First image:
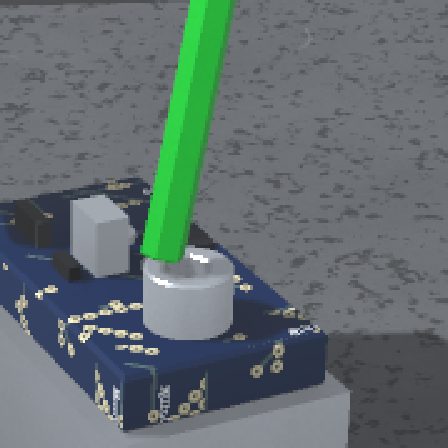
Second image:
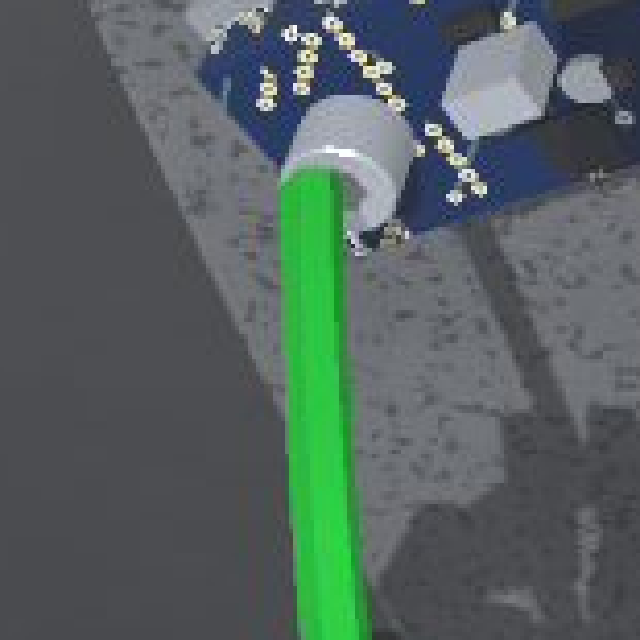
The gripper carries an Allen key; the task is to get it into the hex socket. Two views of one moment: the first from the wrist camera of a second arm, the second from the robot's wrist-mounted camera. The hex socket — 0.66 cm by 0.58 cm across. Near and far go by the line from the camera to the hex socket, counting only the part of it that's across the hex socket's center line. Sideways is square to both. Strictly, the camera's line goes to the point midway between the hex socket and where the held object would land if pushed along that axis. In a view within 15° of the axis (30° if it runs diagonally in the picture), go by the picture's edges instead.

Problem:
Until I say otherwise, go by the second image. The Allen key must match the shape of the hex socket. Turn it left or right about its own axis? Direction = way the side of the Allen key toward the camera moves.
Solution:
Left

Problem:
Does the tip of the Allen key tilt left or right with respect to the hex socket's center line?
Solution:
Left

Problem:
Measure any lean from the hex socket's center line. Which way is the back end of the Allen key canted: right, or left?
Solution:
It's canted right.

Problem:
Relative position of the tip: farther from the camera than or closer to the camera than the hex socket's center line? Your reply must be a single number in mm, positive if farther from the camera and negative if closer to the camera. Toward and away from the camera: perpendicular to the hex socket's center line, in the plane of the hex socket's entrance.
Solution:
-2.9

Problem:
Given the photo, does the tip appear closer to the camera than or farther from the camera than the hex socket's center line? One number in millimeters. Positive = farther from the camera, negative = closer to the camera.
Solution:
-2.9

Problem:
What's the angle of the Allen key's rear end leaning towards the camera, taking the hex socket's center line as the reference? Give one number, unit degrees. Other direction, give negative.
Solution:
-3.6

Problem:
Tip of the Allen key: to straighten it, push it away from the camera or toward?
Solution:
Away

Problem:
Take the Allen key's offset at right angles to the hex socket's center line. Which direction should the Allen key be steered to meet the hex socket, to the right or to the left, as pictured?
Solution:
It should be steered to the right.
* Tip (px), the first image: [161, 258]
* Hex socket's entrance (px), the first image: [188, 265]
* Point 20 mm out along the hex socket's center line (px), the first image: [193, 133]
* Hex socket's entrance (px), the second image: [336, 194]
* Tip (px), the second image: [311, 180]
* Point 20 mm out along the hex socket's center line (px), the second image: [286, 342]
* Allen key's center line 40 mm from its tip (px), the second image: [327, 540]
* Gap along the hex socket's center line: 1.9 mm
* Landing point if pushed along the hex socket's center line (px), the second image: [316, 167]
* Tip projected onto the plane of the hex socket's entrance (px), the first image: [161, 270]

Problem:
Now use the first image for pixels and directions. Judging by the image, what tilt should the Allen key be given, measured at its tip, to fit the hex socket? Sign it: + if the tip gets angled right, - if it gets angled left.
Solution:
9.5°
